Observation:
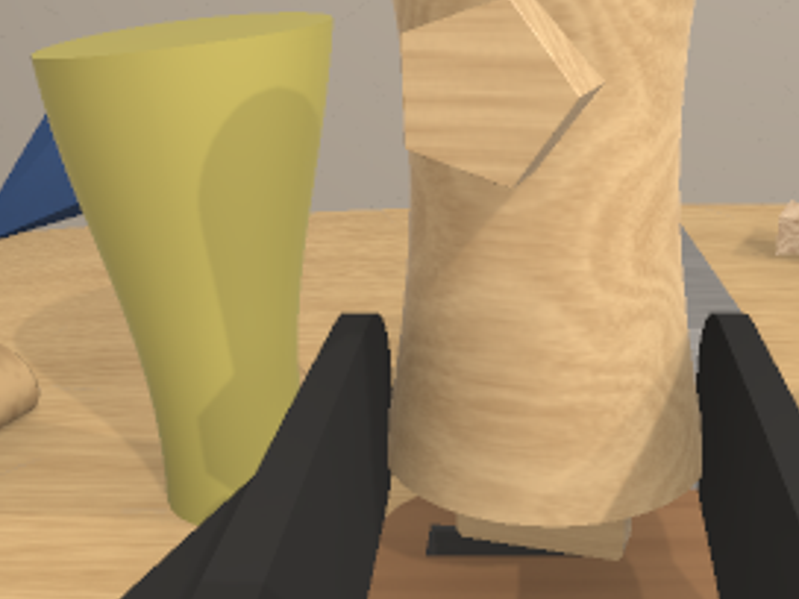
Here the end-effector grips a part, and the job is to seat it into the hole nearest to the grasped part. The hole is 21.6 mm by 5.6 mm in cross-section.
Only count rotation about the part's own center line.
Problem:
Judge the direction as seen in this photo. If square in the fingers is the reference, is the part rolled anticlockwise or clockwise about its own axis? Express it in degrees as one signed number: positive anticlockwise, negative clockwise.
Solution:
-15
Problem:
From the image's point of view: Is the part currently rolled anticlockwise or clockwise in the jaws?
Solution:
clockwise
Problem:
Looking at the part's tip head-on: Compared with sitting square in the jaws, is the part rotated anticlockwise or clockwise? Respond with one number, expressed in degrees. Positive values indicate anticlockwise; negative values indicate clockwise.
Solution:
+15
